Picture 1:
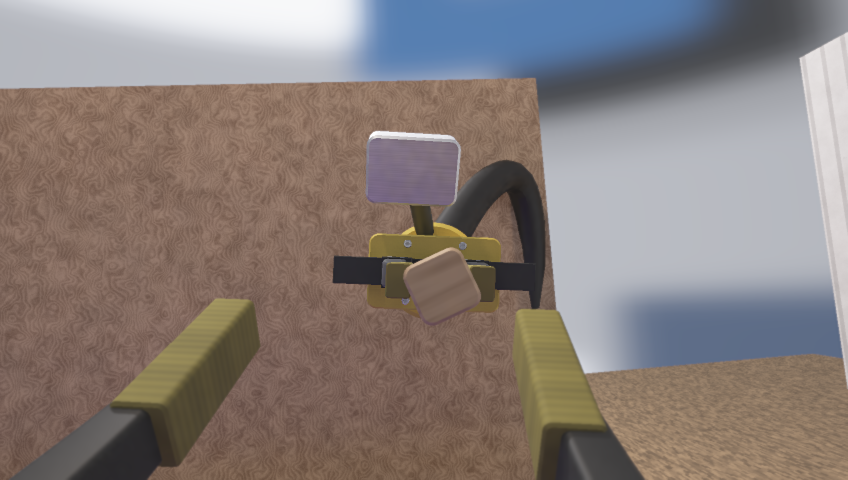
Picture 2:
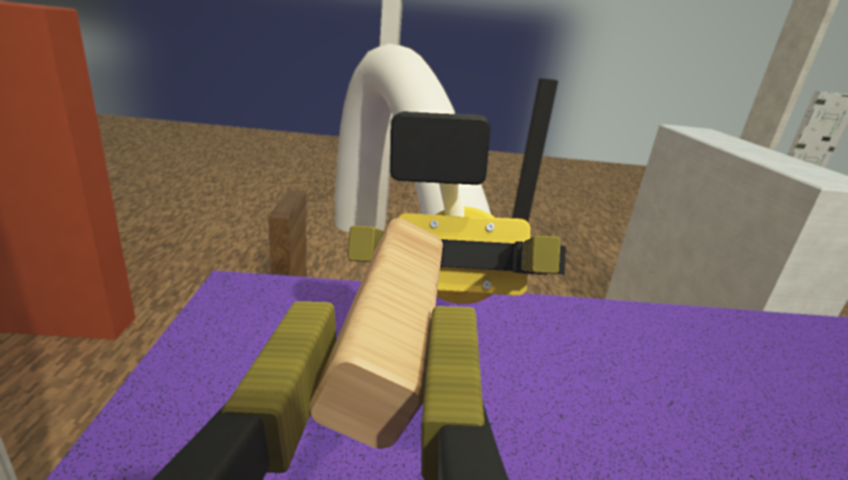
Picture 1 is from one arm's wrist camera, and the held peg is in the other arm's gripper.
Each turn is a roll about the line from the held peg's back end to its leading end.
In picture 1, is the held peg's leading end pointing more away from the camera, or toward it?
Toward

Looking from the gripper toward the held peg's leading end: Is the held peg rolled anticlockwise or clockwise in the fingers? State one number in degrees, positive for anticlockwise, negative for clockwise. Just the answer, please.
-27

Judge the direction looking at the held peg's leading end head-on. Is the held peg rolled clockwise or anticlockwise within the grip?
Anticlockwise

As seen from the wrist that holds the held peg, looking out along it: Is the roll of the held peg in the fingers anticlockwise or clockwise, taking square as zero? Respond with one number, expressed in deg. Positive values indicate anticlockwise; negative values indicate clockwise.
-27
